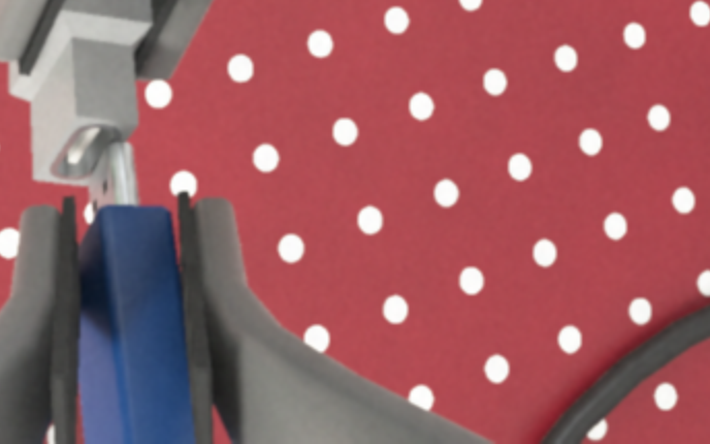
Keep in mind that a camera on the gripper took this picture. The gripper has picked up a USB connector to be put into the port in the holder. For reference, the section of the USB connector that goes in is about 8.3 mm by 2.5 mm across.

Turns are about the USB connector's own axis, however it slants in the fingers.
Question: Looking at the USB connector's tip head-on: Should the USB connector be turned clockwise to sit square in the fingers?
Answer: yes
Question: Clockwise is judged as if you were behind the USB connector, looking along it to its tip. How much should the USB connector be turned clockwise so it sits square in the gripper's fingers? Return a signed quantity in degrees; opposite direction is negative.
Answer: -17
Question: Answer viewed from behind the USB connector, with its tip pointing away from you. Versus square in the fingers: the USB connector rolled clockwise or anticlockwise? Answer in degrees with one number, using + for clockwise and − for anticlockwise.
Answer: +17
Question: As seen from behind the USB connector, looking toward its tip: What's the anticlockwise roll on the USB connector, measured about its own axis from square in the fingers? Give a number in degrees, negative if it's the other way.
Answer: -17
